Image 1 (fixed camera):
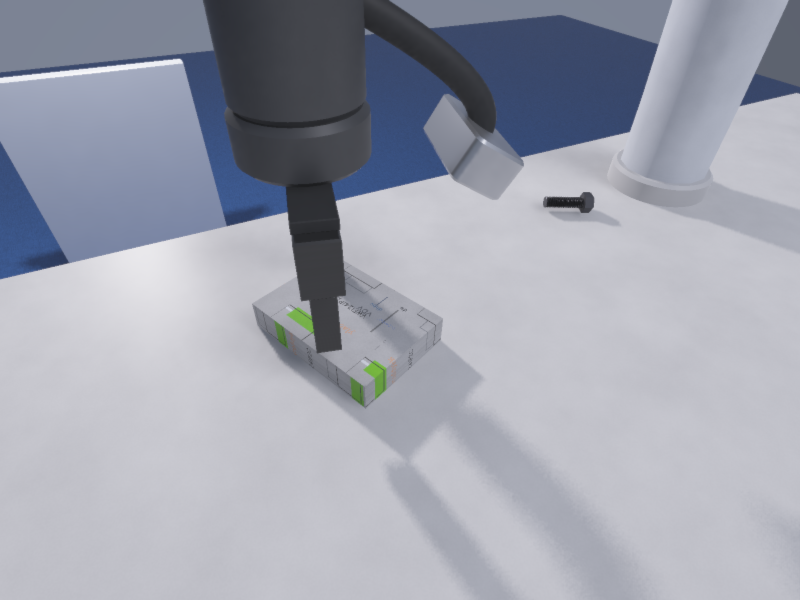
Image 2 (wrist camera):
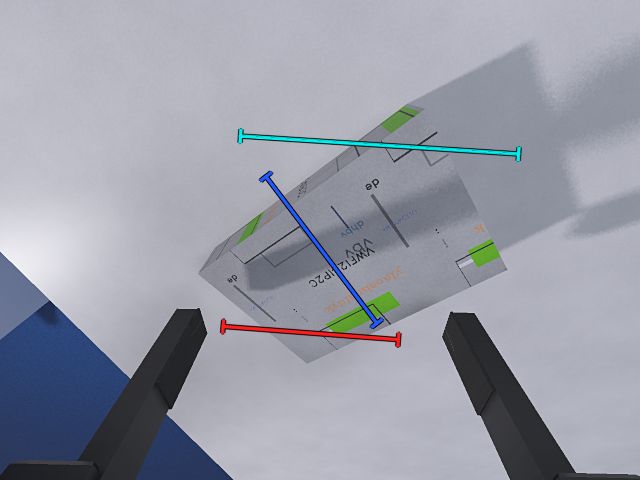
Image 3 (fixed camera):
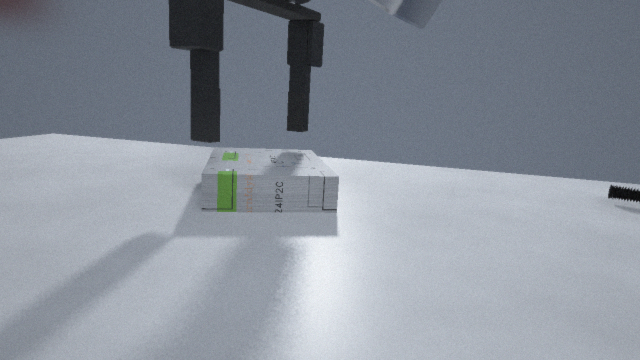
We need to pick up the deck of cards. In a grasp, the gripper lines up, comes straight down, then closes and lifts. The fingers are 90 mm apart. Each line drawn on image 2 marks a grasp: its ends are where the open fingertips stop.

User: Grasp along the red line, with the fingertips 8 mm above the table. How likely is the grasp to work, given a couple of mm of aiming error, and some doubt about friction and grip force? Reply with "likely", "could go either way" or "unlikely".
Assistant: unlikely
